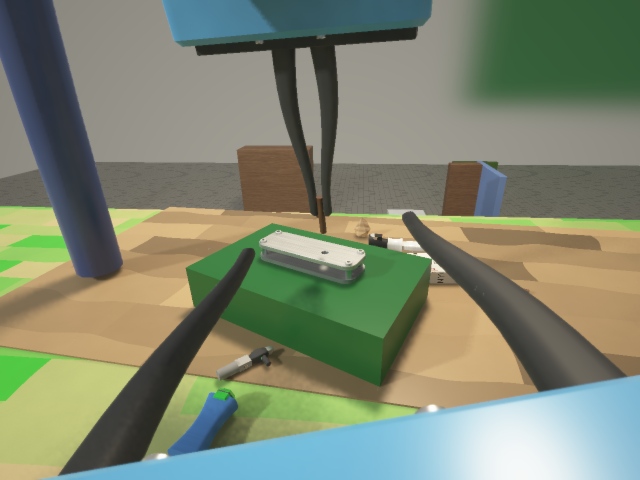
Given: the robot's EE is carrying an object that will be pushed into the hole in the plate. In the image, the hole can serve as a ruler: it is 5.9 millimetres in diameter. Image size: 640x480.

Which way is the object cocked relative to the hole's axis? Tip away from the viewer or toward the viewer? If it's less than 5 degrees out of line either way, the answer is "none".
Away
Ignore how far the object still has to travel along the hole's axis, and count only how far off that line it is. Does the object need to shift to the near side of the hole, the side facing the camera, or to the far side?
far
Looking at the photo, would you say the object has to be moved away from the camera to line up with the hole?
Yes
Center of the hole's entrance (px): (325, 252)
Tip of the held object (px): (323, 232)
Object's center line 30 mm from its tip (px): (319, 198)
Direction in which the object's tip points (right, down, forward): [0.09, 0.82, 0.56]
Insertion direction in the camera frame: [0.01, 0.91, 0.40]
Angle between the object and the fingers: 0 degrees
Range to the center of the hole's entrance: 27.4 cm
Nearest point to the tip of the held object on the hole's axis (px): (324, 230)
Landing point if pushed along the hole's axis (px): (323, 254)
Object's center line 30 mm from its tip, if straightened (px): (322, 195)
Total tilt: 11 degrees
